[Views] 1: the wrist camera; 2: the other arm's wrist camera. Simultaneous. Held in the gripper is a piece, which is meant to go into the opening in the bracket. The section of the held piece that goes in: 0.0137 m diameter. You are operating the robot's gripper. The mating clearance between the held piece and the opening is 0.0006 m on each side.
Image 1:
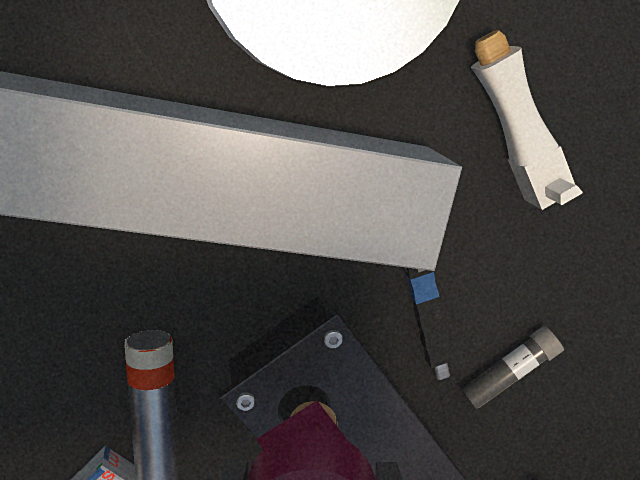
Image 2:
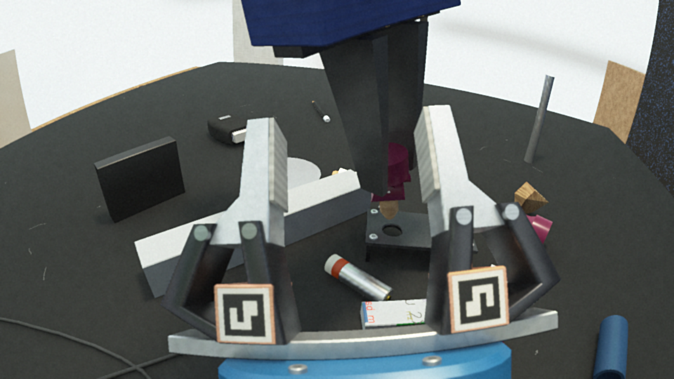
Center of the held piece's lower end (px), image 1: (313, 411)
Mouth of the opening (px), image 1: (304, 408)
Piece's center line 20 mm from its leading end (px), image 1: (312, 448)
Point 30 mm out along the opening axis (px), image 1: (322, 471)
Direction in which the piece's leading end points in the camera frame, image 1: [0.00, -0.24, 0.97]
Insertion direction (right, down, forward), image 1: [-0.19, -0.32, 0.93]
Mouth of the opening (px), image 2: (392, 229)
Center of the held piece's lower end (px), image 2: (389, 216)
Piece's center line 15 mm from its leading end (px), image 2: (388, 200)
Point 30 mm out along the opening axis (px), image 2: (398, 195)
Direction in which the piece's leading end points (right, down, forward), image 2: [0.15, 0.81, 0.57]
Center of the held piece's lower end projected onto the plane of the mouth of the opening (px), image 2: (388, 226)
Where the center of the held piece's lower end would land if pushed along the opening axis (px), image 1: (308, 394)
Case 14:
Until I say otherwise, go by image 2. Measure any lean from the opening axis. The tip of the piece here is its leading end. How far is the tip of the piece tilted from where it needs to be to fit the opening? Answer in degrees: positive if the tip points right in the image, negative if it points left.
+10°
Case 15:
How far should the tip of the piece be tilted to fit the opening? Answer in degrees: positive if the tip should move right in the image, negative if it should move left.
-10°
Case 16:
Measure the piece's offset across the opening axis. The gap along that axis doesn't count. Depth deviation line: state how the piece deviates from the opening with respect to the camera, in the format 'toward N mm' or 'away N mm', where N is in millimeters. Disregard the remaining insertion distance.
away 3 mm
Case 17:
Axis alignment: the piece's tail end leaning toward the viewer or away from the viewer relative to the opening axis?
Toward
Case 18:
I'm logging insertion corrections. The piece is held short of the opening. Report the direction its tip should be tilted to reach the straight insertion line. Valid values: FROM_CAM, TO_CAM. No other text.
TO_CAM
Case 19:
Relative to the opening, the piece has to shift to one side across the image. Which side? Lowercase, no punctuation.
right
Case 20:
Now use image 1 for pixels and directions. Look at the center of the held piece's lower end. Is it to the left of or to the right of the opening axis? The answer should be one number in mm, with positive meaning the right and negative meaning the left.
2
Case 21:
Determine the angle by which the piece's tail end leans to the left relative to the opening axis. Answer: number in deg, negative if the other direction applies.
9
